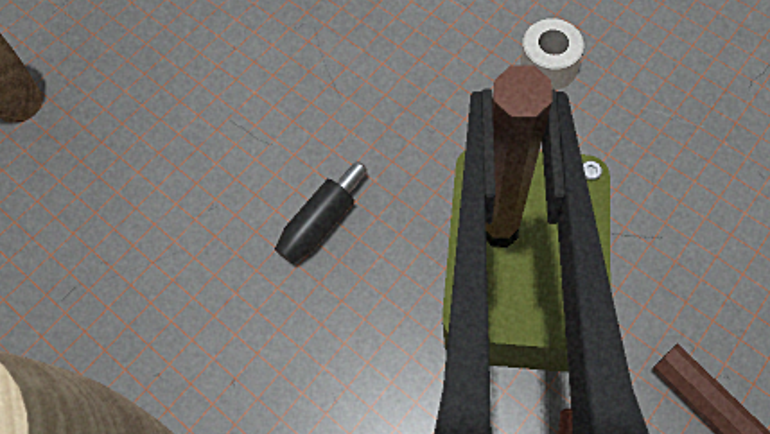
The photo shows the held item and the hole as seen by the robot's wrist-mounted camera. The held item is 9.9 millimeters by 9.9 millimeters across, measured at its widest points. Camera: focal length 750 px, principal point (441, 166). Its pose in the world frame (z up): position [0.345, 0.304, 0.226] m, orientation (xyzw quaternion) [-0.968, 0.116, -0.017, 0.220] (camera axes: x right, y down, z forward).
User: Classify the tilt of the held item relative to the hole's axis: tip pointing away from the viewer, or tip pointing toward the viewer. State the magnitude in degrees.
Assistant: 4° away

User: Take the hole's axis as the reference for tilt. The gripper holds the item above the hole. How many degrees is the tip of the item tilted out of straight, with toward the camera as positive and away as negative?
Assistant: -4°

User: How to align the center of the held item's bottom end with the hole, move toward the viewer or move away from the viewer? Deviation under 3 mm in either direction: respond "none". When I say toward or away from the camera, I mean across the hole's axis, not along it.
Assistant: none

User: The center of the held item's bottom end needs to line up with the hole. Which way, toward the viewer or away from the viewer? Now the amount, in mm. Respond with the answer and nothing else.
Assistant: 1.0 mm away

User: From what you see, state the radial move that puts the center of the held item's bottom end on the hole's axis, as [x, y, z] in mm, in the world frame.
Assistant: [0.6, 0.8, 0.0]

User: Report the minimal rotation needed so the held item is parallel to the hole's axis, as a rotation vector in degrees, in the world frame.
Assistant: [-4, 1, 0]
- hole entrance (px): (500, 228)
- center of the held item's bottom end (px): (500, 220)
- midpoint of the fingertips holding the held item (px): (516, 105)
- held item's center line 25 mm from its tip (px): (506, 188)
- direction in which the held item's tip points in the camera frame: [0.02, 0.36, 0.93]
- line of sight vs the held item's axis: 17°
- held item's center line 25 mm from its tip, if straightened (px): (506, 181)
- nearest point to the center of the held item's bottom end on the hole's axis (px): (502, 216)
